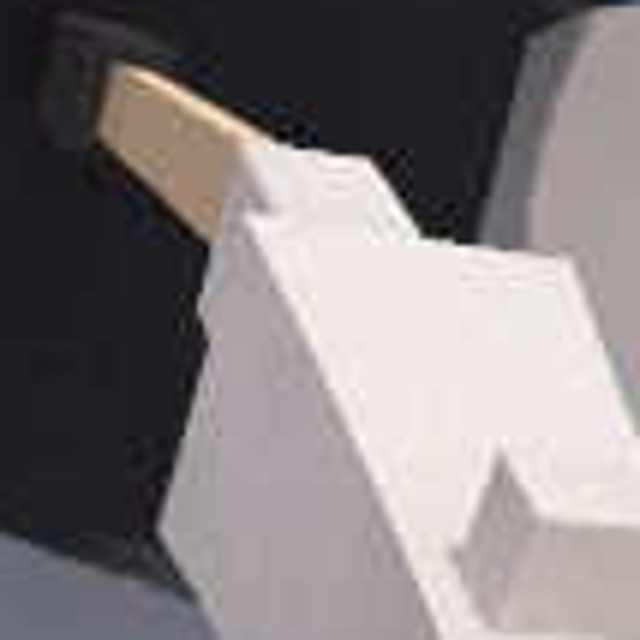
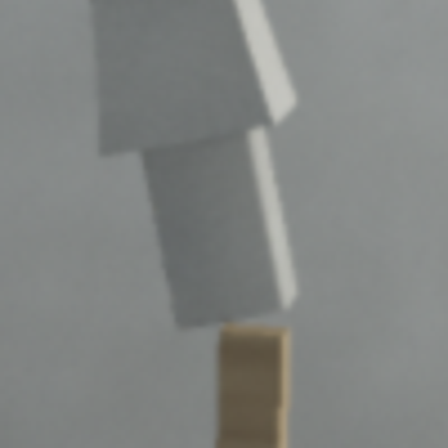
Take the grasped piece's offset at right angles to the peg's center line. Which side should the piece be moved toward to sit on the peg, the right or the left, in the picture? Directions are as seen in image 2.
right
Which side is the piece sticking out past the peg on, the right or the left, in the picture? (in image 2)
left
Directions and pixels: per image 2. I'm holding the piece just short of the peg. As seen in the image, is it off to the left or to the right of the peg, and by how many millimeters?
To the left, 1.8 mm
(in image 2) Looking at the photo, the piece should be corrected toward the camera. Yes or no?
No
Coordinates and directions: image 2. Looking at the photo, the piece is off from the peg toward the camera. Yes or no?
Yes
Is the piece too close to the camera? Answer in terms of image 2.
Yes.
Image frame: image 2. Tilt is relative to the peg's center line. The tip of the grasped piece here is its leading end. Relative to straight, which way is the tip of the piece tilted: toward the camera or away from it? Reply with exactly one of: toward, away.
toward
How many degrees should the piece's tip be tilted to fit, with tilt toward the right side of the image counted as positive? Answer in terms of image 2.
-13°
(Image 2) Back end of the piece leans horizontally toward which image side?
Left
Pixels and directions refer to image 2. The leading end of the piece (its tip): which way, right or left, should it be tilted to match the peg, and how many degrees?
Left, 13°
